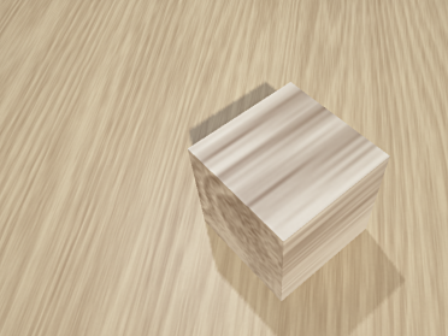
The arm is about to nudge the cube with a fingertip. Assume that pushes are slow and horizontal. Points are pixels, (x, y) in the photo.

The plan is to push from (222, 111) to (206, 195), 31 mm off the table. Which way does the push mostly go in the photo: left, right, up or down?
down

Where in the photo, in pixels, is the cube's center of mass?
(285, 192)

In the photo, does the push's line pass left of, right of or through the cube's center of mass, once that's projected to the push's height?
Left of it

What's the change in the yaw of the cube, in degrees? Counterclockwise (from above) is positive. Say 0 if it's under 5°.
28
